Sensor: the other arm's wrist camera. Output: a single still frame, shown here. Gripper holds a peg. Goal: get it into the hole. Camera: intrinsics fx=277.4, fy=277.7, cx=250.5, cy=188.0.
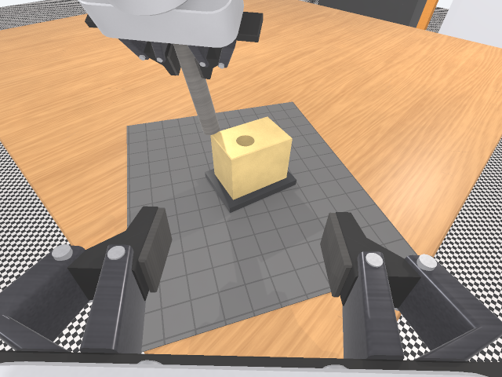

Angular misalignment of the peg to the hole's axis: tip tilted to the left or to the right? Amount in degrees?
Right, 11°
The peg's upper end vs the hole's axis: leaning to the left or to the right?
Left
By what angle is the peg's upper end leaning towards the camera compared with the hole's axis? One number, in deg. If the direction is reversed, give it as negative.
-3
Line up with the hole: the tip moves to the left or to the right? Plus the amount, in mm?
Right, 33 mm
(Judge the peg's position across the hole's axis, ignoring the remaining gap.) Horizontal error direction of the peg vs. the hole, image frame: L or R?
L
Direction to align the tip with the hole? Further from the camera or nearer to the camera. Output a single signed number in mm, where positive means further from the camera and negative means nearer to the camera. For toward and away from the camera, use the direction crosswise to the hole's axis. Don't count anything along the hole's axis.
-16
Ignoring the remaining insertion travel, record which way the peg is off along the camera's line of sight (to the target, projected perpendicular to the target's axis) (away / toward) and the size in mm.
Away, 16 mm
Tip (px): [211, 130]
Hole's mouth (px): [245, 140]
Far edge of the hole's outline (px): [244, 135]
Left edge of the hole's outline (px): [236, 141]
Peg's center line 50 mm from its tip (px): [196, 82]
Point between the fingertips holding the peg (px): [192, 68]
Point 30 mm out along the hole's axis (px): [245, 113]
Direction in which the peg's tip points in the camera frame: [0.17, 0.70, 0.69]
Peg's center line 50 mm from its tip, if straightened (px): [206, 82]
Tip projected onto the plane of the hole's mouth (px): [211, 132]
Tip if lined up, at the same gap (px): [245, 138]
